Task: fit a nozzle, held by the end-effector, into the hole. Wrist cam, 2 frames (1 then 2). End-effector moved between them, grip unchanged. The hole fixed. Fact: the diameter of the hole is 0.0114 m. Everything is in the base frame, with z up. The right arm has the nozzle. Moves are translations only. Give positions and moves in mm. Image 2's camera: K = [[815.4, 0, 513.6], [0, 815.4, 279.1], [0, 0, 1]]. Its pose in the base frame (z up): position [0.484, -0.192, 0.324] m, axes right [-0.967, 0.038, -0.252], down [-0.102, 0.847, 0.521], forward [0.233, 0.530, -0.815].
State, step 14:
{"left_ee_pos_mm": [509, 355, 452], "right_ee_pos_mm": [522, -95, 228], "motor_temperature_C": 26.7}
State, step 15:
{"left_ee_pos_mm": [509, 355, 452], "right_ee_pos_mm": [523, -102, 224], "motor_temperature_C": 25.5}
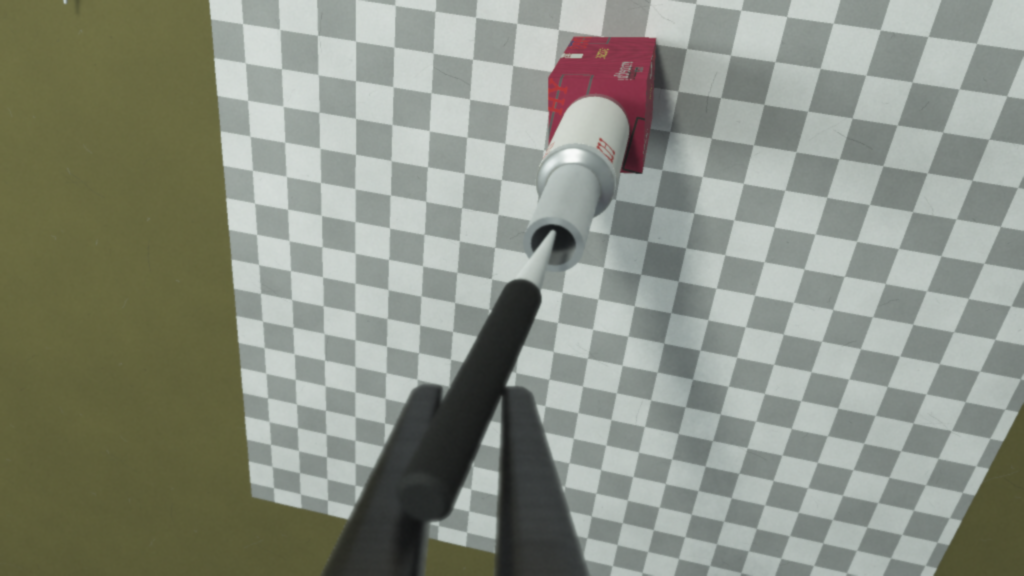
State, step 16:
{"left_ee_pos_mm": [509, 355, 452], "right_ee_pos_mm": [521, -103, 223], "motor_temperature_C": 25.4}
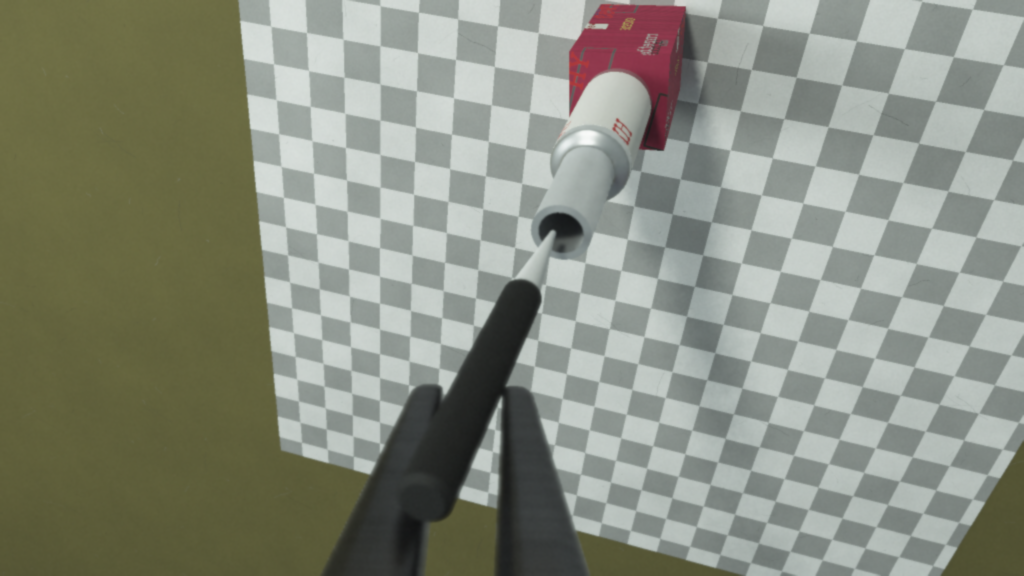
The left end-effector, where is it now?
[509, 355, 452]
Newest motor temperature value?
25.4 C
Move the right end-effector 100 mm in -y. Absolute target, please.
[521, -203, 223]
